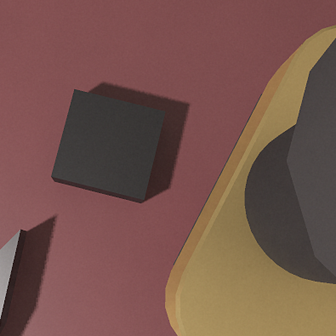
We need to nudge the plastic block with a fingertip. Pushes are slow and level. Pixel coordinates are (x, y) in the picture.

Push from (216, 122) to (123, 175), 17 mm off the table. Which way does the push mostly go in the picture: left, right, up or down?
left

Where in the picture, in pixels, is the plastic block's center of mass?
(108, 147)

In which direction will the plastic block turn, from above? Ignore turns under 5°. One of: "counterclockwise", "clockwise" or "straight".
clockwise
